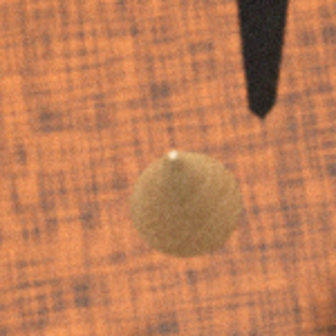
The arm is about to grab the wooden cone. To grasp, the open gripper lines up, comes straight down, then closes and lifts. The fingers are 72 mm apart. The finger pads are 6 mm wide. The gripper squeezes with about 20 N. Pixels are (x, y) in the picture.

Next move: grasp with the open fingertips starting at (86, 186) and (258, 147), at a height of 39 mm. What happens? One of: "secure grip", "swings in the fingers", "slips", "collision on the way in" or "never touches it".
secure grip
